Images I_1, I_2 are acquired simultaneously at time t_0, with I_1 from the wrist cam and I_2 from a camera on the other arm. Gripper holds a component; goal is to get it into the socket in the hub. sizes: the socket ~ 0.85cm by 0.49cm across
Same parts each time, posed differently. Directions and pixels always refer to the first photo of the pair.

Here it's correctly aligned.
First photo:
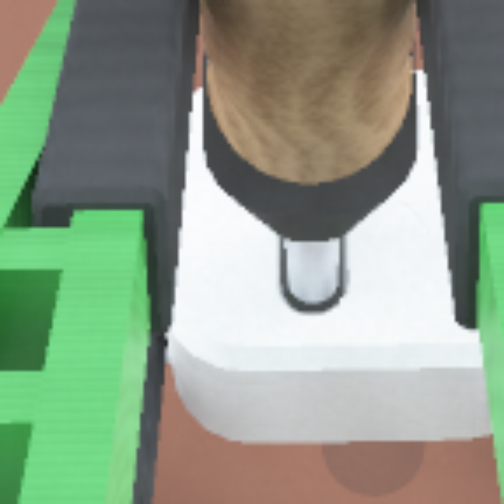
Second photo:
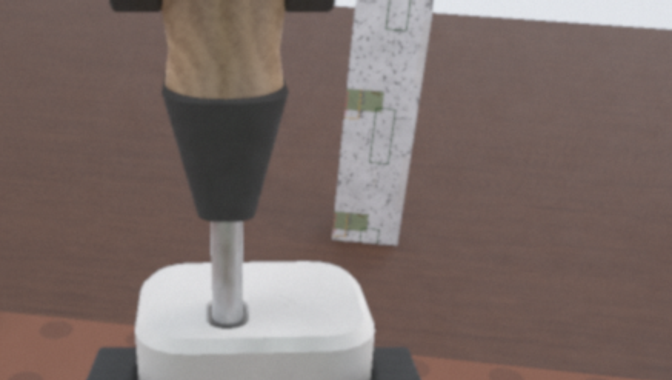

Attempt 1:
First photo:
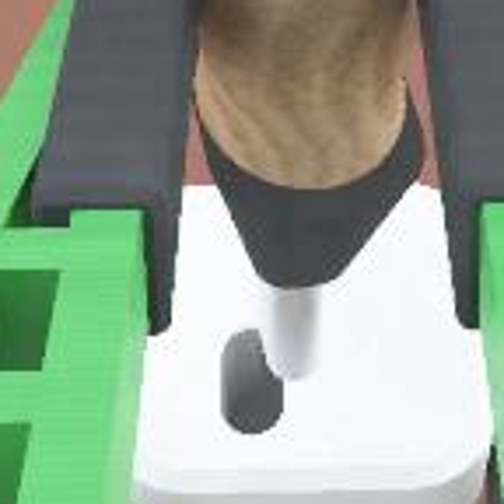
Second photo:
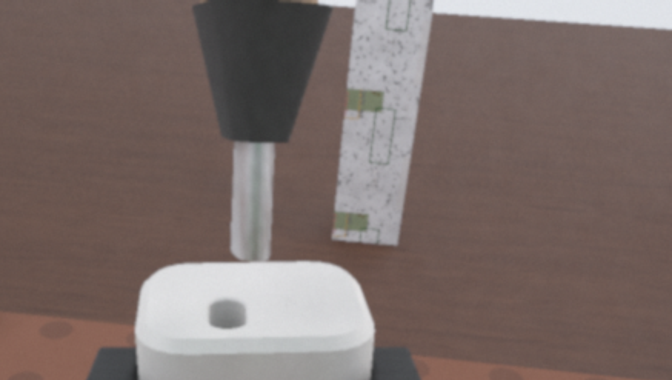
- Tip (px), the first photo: (287, 339)
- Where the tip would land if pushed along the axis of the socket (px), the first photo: (289, 378)
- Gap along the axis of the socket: 8 mm

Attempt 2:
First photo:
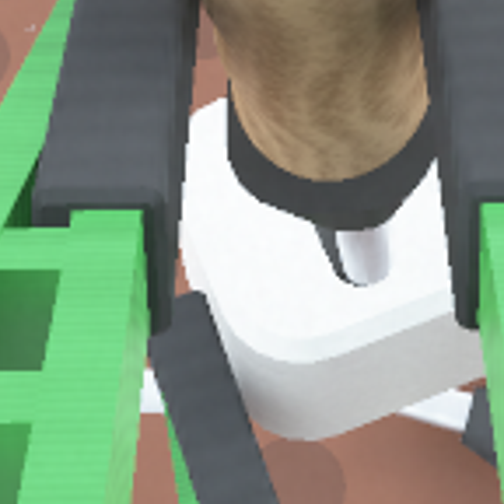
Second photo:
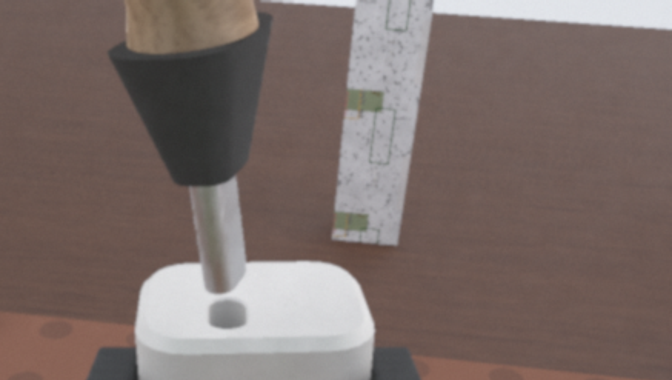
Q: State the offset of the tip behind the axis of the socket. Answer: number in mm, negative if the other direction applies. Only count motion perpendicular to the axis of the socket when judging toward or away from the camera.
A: -4
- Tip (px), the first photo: (368, 241)
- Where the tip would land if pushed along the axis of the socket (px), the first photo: (368, 278)
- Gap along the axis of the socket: 6 mm

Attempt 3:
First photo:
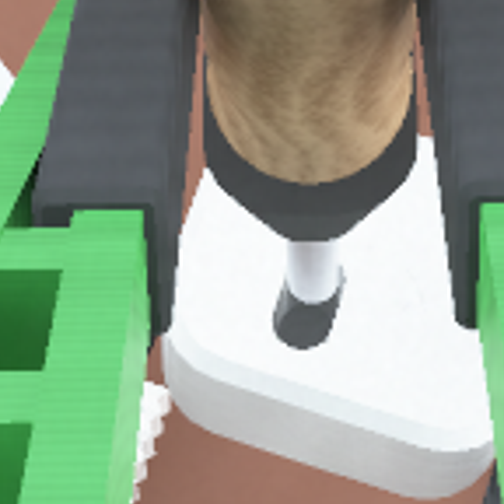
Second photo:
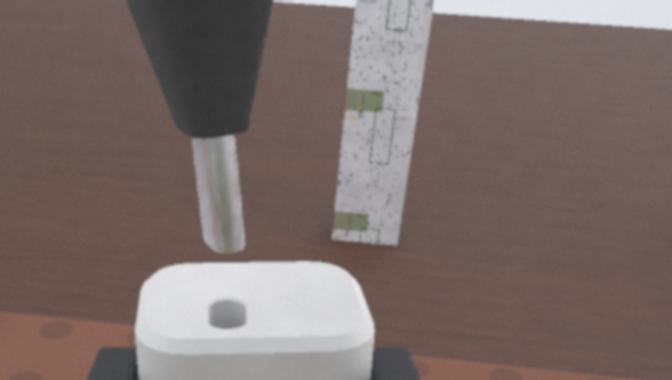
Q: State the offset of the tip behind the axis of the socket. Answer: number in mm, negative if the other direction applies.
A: 0
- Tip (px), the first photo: (312, 259)
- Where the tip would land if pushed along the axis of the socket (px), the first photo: (305, 300)
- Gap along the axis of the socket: 9 mm
